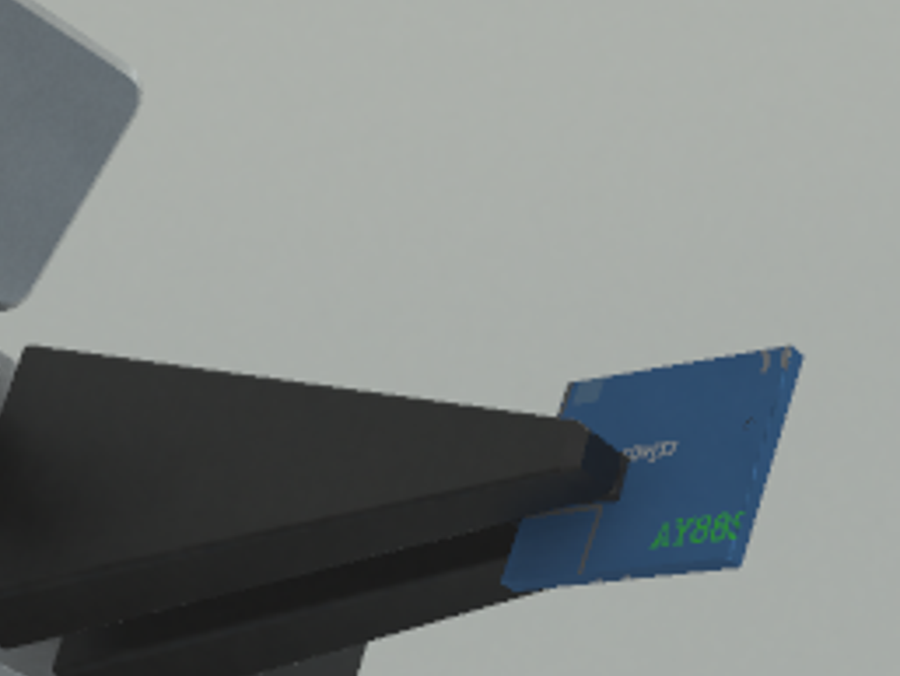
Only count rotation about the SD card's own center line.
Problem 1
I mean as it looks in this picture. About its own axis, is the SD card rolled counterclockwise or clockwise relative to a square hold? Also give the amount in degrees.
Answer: Clockwise, 4°

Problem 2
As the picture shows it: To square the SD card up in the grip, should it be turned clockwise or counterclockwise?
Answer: Counterclockwise
